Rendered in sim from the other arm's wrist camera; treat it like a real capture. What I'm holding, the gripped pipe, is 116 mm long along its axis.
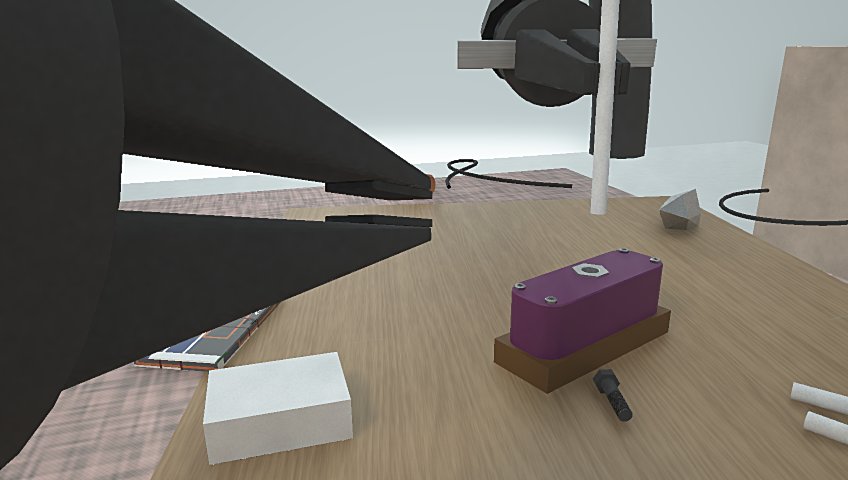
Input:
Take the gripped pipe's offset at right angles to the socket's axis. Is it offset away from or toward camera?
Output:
Toward
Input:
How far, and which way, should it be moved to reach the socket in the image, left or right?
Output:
1 mm left
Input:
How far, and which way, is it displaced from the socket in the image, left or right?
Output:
1 mm right
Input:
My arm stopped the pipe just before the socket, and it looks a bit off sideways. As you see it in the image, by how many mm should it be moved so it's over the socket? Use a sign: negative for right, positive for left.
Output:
+1 mm
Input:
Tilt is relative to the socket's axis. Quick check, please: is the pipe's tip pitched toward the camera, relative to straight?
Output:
Yes
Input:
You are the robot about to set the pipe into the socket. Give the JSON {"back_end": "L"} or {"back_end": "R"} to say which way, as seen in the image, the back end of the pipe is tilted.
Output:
{"back_end": "L"}
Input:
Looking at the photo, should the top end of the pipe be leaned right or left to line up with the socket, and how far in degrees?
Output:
Right, 2°
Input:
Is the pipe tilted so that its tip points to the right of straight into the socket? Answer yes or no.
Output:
yes
